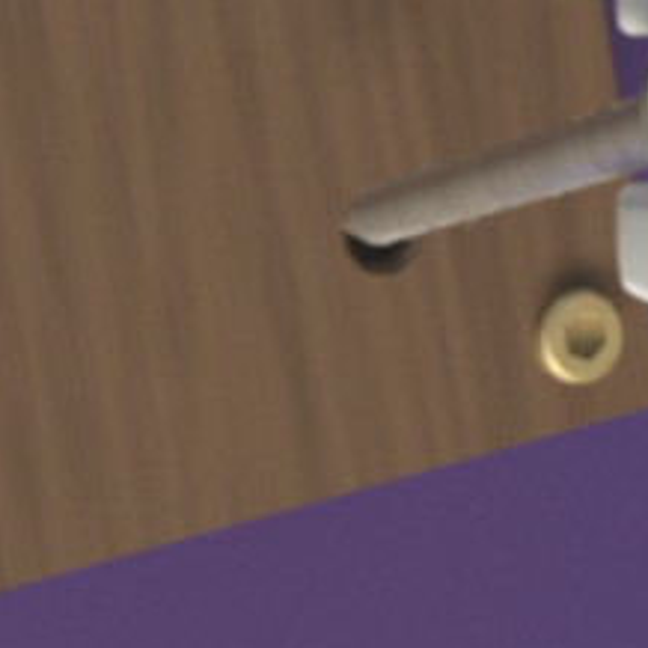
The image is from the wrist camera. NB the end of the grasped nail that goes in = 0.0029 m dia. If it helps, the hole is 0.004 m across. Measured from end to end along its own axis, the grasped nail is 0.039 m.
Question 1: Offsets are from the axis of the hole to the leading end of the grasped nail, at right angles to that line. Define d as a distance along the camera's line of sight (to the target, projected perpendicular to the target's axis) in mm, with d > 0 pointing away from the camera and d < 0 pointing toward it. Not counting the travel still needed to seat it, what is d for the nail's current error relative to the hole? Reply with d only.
-5.7
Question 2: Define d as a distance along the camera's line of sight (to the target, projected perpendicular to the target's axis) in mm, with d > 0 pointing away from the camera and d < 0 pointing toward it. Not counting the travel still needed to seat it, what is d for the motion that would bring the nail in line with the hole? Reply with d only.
5.7
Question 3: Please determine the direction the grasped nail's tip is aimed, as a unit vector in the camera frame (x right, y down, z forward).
[-0.52, 0.16, 0.84]
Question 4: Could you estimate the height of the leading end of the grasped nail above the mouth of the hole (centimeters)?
0.83 cm
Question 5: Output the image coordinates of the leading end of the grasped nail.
[345, 224]
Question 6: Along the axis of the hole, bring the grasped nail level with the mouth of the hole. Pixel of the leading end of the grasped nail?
[288, 218]
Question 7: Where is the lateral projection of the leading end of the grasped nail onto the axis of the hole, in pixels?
[444, 237]
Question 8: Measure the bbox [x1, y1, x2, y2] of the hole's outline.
[350, 195, 416, 265]
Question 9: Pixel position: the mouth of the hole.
[383, 230]
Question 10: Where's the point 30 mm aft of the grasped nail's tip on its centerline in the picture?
[613, 141]
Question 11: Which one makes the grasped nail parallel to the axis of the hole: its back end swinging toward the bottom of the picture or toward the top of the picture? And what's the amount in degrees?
Down, 9°
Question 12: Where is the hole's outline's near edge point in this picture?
[350, 227]
